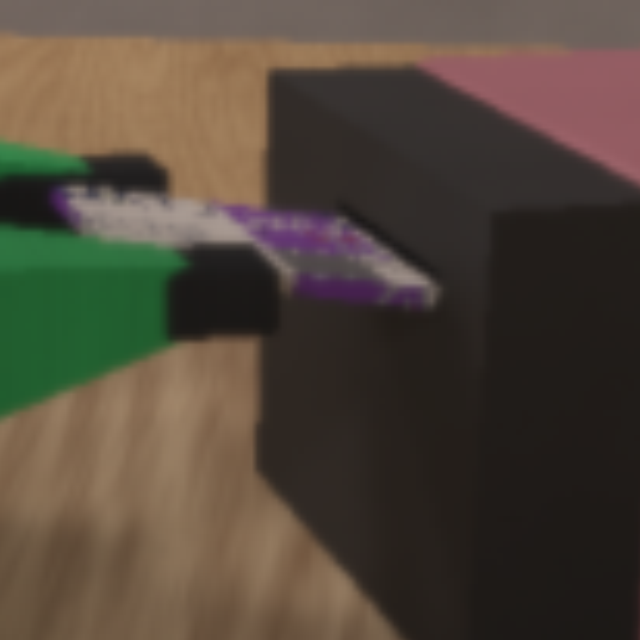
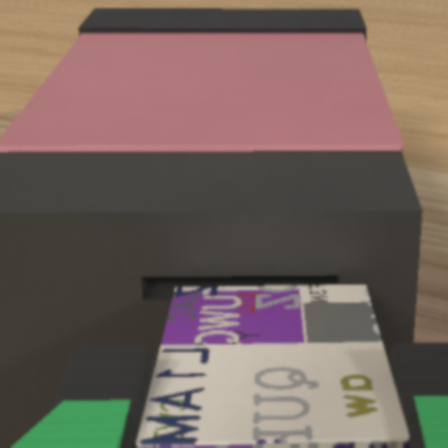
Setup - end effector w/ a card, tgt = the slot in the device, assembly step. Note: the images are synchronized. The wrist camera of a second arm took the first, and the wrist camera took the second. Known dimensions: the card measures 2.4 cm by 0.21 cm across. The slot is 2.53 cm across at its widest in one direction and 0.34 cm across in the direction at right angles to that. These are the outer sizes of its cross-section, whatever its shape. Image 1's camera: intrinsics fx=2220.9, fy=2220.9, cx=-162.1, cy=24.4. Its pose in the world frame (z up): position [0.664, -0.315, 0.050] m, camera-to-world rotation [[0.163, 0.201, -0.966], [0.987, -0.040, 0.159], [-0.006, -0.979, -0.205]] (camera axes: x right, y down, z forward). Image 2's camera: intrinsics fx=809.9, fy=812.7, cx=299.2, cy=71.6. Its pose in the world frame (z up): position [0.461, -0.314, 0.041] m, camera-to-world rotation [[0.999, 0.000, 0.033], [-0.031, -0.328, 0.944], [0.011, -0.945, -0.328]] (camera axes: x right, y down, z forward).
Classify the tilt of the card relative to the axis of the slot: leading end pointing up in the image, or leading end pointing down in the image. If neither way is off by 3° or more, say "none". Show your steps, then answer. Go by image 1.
Leading end at (386, 260)
30 mm back along its center line: (104, 230)
If it were straight, that would be at (98, 277)
The difference has a component of 47.0 px up in the image
At about 10.2 px/mm, that's 47.0 / 10.2 = 4.6 mm
Its rear end leans asin(4.6 / 30) = 9° that way, so its leading end points down in the image
Answer: Down
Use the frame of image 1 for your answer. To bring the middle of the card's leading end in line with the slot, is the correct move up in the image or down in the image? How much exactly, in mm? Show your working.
Leading end at (386, 260), slot at (386, 250)
Gap along the axis ≈ 1.7 mm
Pushed straight in, it lands at (402, 259)
Its miss has a component of 10.2 px down in the image
Scale that way ≈ 9.87 px/mm
Offset = 10.2 / 9.87 = 1.0 mm
Answer: Up, 1.0 mm
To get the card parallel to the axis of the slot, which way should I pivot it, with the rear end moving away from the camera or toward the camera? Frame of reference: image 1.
Away
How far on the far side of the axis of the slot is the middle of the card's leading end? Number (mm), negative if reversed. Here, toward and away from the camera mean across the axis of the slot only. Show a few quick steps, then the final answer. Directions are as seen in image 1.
Image 1: leading end at (386, 260), slot at (386, 250)
Image 2: leading end at (271, 293), slot at (240, 287)
Let g be the gap along the axis, d the offset away from image 1's camera, and s the offset downward in image 1
s ≈ 1.0 mm
In image 1 it looks 0.1 mm out along the axis: 0.92 g + 0.38 d = 0.1
In image 2 it looks 3.9 mm across the axis (right is positive): -0.92 d + 0.39 s = 3.9
Solving: g = 1.7 mm, d = -3.8 mm
Answer: -3.8
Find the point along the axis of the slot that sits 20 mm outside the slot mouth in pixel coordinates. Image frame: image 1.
(199, 261)
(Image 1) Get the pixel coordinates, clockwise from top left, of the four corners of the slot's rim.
(340, 200), (439, 272), (437, 306), (338, 230)
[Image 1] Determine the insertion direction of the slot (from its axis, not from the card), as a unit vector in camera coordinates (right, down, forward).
[0.99, -0.04, 0.16]
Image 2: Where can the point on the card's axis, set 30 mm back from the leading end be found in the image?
(273, 438)
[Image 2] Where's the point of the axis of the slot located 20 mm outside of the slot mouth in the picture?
(233, 397)
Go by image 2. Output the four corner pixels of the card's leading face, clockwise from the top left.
(175, 286), (365, 284), (365, 299), (176, 302)
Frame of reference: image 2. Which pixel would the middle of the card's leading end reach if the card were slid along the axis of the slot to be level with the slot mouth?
(271, 285)
